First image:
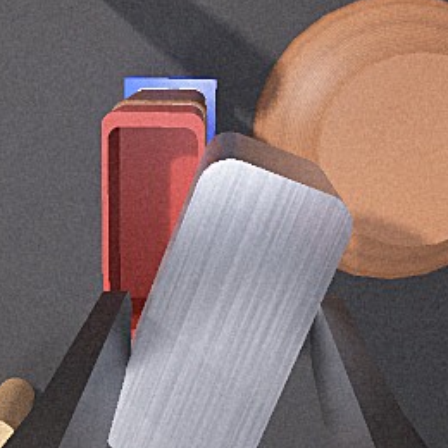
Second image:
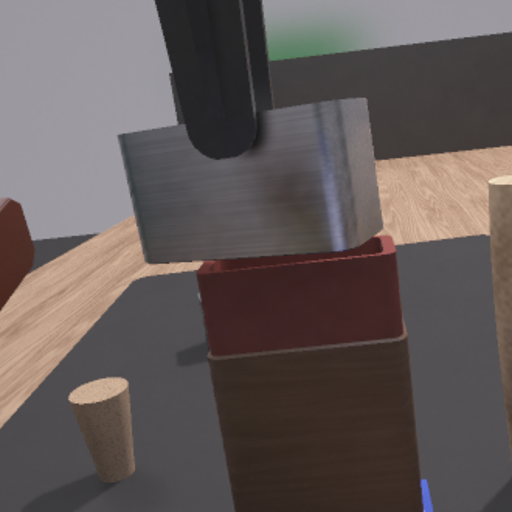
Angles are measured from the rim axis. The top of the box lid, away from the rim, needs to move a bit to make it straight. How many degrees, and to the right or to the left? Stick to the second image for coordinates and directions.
2° to the right
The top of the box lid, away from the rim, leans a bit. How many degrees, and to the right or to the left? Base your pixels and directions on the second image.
2° to the left
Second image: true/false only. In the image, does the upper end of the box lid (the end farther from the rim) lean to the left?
true
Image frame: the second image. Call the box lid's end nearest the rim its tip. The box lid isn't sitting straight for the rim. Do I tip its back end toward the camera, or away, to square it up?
Toward
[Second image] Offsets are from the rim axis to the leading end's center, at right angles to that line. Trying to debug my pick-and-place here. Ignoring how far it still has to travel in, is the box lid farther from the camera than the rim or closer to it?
Closer
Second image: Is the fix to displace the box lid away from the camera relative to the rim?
Yes
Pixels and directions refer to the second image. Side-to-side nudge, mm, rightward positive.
8 mm
